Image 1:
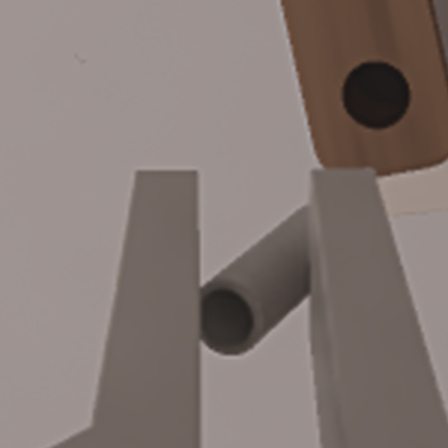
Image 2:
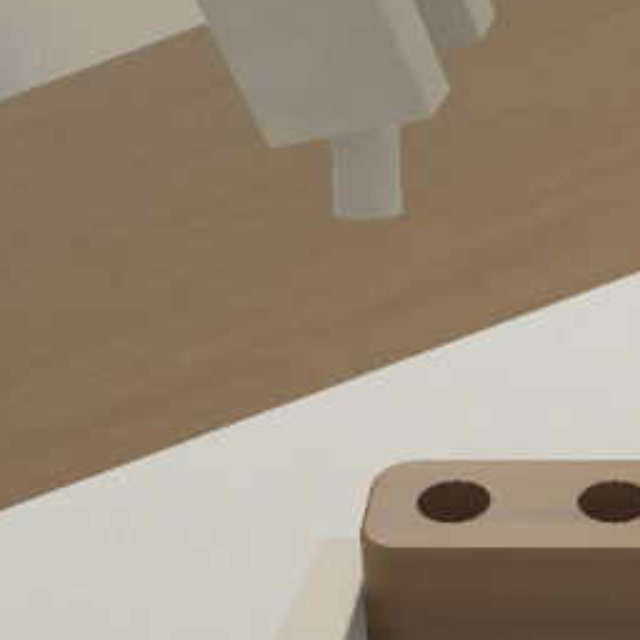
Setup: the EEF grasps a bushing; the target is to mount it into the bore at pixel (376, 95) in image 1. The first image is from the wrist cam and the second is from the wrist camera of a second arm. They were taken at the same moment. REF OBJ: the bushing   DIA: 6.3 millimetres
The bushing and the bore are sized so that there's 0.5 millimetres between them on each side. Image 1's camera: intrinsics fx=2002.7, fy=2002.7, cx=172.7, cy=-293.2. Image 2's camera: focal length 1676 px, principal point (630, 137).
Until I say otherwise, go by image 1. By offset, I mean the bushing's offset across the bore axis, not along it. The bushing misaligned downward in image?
Yes
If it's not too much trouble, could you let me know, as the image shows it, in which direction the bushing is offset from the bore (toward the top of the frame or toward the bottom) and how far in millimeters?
Toward the bottom of the frame, 8.5 mm
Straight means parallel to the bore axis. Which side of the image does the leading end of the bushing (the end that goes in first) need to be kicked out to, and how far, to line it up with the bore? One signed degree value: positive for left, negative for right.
13.3°
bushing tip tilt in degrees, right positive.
13.3
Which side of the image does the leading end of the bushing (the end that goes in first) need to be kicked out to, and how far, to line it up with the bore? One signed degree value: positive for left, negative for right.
13.3°
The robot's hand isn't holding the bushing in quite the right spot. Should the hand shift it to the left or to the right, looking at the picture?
It should shift it to the right.
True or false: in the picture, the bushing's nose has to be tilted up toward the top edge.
False
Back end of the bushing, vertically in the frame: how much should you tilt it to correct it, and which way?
3.4°, up
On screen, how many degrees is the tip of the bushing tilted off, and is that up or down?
3.4°, up
